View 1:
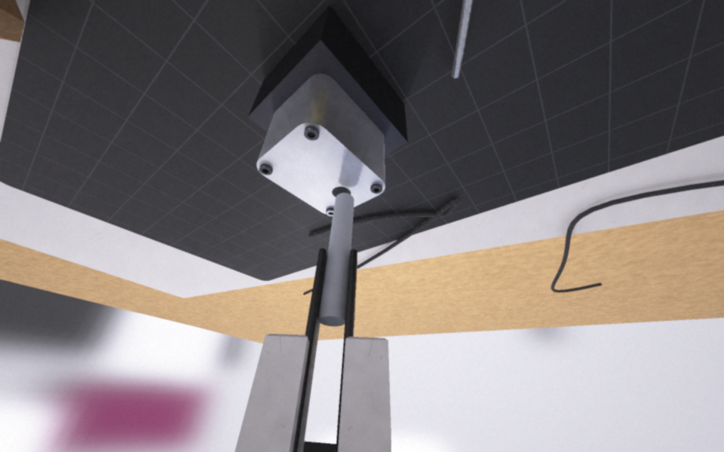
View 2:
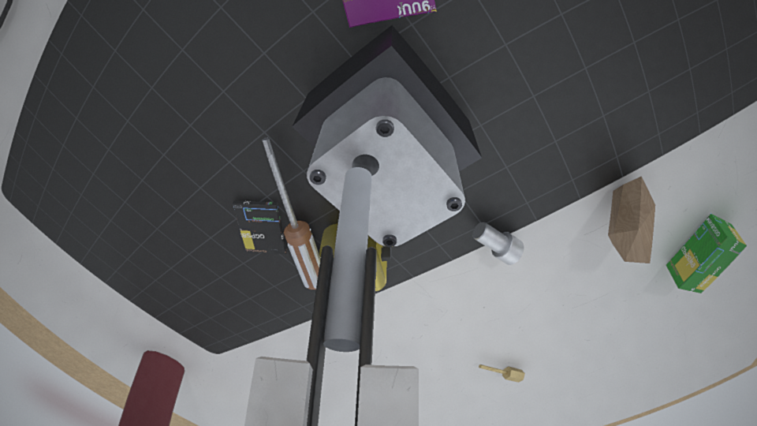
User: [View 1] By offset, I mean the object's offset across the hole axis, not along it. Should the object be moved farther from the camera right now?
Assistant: Yes

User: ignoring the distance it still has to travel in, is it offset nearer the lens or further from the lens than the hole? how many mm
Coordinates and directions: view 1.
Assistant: nearer the lens, 1.5 mm

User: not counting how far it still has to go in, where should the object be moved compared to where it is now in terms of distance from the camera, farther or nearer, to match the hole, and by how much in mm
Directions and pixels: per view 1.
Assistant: farther, 1.5 mm

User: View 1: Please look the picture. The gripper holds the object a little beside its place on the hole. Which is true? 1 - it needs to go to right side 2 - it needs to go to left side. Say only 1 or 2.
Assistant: 2

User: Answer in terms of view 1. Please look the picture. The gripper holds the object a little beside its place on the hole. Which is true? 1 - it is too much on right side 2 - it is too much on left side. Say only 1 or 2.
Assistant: 1

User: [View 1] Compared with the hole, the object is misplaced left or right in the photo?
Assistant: Right

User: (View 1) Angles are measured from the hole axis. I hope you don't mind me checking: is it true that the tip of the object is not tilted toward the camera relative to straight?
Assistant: Yes

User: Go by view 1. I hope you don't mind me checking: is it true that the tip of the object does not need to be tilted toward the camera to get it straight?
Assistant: No

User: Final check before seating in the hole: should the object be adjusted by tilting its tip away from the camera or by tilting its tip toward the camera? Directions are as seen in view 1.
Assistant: It should be adjusted by tilting its tip 8° toward the camera.
